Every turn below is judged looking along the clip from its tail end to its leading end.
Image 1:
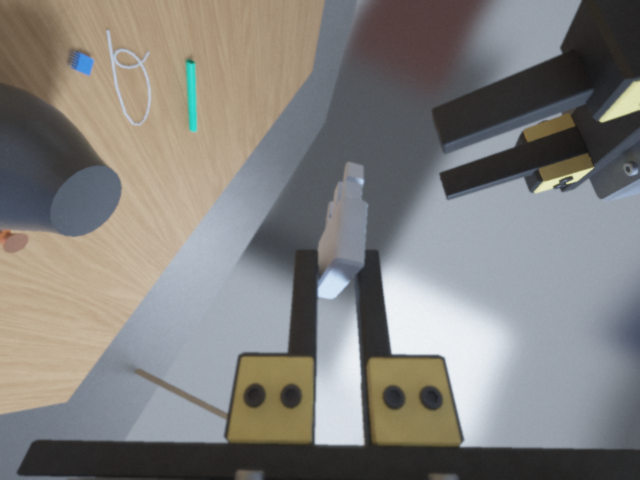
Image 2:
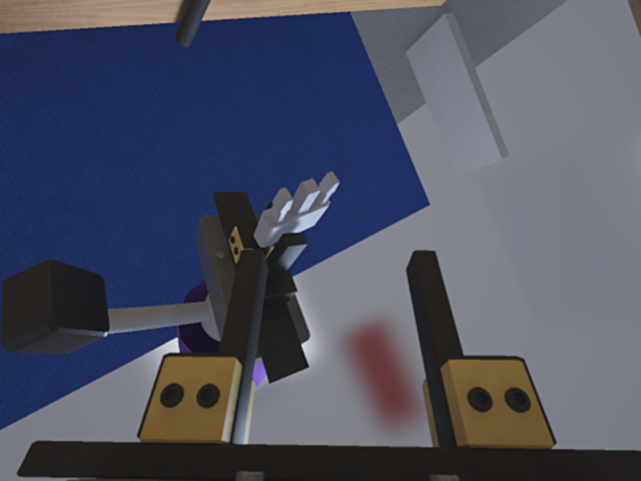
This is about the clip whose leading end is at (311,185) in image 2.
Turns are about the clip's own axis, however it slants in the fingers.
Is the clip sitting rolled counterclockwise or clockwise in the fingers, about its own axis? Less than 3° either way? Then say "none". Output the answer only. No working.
Clockwise
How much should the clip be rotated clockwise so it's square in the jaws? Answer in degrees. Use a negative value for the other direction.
-13
